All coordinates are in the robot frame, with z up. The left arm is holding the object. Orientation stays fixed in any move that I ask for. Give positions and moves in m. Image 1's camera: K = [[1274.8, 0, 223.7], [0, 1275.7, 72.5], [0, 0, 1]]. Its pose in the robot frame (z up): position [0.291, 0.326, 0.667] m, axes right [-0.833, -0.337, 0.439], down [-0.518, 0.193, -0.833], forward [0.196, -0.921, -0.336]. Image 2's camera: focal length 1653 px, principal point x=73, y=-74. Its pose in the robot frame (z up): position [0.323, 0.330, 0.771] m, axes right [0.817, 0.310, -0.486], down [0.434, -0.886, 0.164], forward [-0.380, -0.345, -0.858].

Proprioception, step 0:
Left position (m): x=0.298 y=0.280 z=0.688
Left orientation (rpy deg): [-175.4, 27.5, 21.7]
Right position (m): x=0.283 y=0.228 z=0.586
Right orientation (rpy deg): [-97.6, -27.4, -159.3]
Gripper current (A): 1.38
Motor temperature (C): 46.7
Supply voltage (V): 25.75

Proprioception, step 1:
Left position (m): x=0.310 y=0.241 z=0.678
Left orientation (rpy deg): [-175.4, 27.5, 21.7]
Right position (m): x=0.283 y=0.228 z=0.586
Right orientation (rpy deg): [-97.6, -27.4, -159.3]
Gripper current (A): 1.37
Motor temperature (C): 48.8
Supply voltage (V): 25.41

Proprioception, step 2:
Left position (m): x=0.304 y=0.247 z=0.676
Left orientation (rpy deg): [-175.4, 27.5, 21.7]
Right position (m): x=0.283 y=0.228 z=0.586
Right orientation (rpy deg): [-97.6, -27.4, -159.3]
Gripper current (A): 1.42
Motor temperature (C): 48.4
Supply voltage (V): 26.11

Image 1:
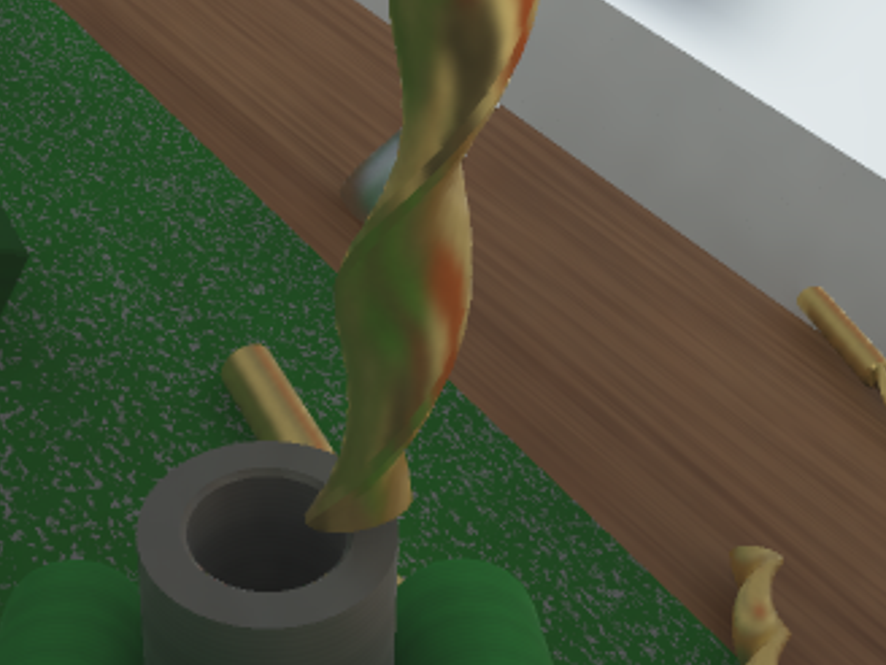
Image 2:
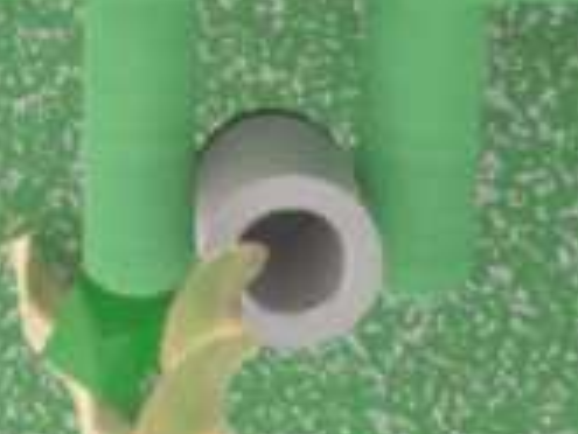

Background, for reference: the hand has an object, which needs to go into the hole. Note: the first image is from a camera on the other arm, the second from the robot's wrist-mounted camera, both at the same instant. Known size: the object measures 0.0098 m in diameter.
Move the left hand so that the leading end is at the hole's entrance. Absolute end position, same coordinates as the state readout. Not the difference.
x=0.309 y=0.249 z=0.671
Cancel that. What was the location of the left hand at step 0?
x=0.298 y=0.280 z=0.688
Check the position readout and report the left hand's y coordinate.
0.247
